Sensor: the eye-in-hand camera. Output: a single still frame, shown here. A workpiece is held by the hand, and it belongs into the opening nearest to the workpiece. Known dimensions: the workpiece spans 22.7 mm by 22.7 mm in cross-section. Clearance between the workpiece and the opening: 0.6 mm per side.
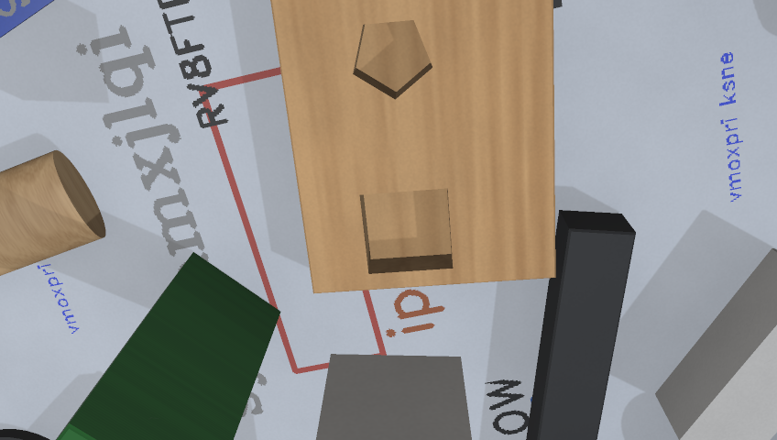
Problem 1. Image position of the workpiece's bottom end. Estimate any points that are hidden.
(394, 407)

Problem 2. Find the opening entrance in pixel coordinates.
(407, 232)

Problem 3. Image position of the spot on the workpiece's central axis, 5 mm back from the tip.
(394, 425)

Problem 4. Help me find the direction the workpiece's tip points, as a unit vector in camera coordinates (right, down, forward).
[0.01, -0.37, 0.93]

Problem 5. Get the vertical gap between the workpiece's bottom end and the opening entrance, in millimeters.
73.2 mm

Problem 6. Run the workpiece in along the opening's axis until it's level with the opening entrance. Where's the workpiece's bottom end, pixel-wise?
(402, 244)

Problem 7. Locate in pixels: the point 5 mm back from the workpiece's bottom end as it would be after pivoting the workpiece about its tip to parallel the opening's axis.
(393, 425)

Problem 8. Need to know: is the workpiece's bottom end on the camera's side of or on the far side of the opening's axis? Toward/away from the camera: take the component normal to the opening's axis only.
Far side

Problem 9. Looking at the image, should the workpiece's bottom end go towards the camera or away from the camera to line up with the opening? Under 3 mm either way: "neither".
Towards

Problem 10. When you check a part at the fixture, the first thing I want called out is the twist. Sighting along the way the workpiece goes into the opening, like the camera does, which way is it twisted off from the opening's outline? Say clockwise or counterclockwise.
clockwise

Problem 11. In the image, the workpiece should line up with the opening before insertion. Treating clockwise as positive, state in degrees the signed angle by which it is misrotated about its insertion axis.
+6°

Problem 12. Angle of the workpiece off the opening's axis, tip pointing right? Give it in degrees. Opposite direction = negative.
-1
